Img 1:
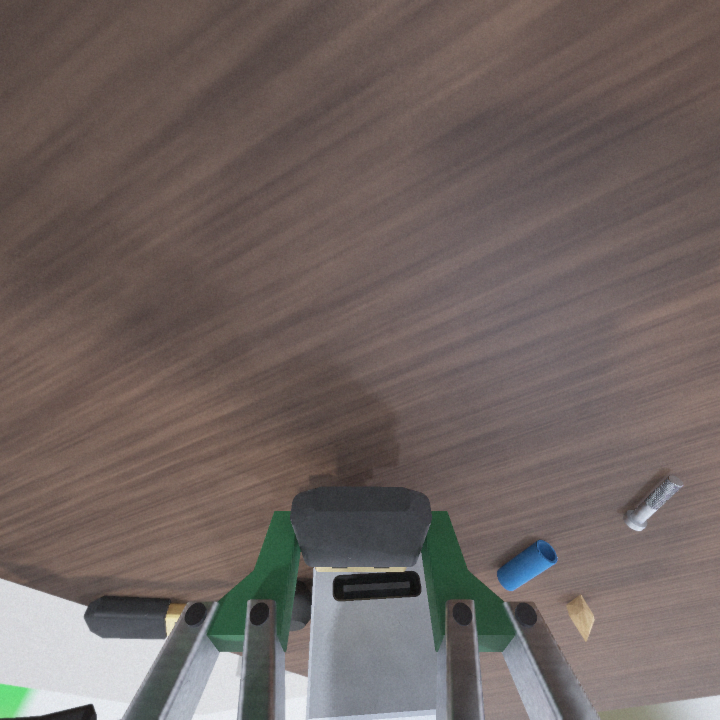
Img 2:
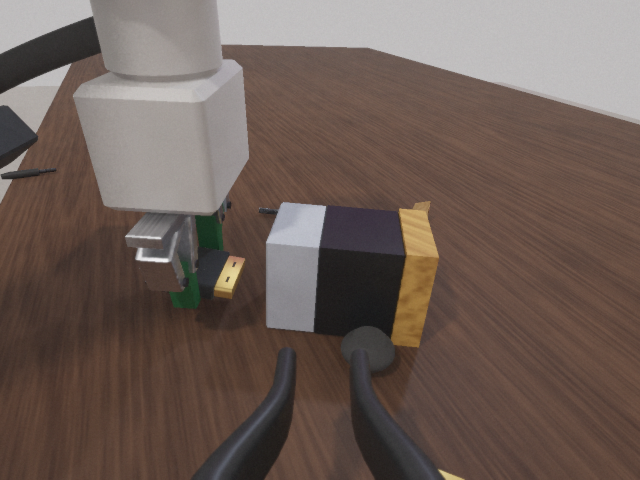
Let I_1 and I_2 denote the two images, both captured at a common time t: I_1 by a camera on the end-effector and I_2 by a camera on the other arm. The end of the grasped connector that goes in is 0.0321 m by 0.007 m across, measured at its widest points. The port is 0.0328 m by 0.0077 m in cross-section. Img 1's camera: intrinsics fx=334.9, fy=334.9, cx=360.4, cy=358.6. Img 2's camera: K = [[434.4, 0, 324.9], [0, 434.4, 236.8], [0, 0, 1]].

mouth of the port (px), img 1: x=376, y=585
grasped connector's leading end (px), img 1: x=360, y=560
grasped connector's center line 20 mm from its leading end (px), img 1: x=360, y=539
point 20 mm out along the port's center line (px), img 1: x=378, y=563
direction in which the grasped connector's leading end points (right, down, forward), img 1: [0.00, 0.74, 0.67]
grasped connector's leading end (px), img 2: x=238, y=277
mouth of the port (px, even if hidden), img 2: x=273, y=273
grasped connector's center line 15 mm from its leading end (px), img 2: x=213, y=273
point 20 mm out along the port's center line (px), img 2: x=240, y=270
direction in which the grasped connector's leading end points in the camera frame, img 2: [0.98, 0.17, 0.02]
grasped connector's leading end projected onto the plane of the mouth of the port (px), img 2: x=271, y=281
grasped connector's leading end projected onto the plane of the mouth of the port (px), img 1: x=360, y=582

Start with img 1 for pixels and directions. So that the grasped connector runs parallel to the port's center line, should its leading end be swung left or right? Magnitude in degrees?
0.4 degrees right

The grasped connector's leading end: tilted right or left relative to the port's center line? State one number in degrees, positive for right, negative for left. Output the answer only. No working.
-0.4

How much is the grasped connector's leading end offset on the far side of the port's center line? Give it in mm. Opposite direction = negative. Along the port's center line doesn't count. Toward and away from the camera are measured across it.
0.6

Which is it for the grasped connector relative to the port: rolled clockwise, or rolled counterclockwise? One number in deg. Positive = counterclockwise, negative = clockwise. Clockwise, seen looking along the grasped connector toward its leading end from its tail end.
-3.0

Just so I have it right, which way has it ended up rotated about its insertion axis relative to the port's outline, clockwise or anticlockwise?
Clockwise

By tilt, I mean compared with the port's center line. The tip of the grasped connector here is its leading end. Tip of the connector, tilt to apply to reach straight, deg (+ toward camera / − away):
5.6°

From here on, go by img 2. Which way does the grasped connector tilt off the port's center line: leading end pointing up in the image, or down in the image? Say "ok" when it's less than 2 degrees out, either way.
down
